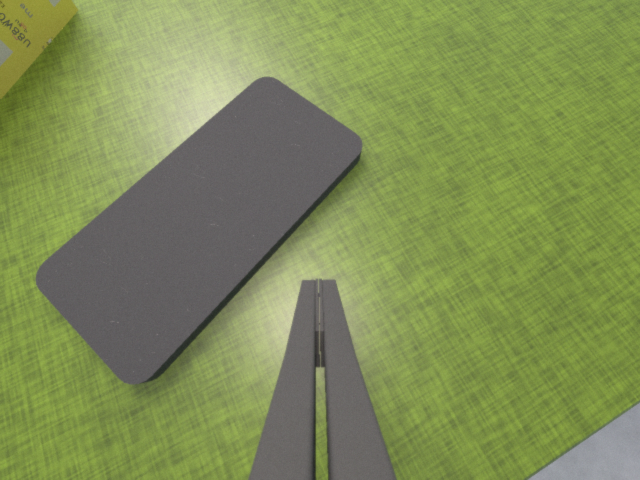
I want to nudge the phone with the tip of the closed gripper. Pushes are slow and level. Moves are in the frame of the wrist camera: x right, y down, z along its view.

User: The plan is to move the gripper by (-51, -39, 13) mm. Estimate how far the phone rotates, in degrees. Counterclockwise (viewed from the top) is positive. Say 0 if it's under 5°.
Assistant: 0

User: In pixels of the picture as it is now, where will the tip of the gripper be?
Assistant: (218, 211)

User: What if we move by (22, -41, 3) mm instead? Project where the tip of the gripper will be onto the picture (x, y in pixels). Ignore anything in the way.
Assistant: (365, 204)

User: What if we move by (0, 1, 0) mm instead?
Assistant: (318, 294)
